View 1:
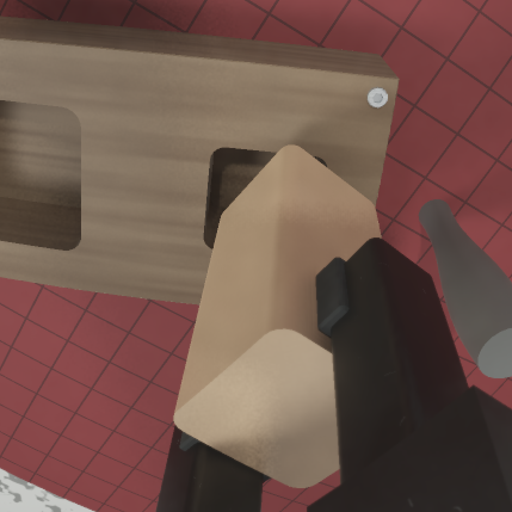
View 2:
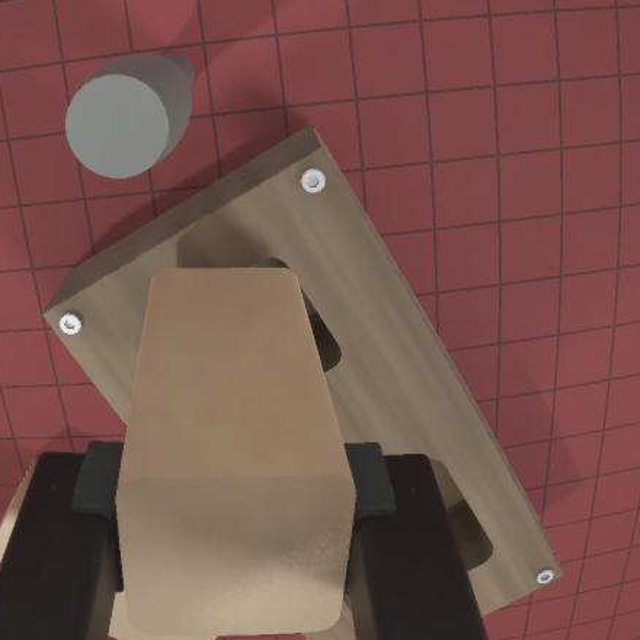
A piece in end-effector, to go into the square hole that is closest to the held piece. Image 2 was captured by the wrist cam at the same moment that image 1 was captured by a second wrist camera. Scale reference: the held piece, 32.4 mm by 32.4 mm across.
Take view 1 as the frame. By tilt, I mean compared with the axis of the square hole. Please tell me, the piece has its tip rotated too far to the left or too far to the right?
Too far to the right.
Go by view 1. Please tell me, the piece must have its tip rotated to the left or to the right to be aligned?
To the left.
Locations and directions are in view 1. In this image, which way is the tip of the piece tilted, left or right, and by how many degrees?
Right, 4.0 degrees
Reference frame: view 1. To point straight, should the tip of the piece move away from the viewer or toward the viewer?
away
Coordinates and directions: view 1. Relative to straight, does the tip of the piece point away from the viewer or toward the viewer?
toward
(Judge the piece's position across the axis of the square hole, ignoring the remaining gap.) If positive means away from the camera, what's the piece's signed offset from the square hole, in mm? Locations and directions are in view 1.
-0.7 mm
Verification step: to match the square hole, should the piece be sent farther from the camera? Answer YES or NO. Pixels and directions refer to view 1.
YES
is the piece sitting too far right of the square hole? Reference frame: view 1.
yes
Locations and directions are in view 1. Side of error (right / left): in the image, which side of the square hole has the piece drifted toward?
Right
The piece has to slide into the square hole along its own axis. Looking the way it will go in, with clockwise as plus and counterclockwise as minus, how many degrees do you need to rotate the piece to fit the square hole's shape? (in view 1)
-32.4°
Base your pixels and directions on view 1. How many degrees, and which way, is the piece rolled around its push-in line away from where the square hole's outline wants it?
32.4° clockwise.
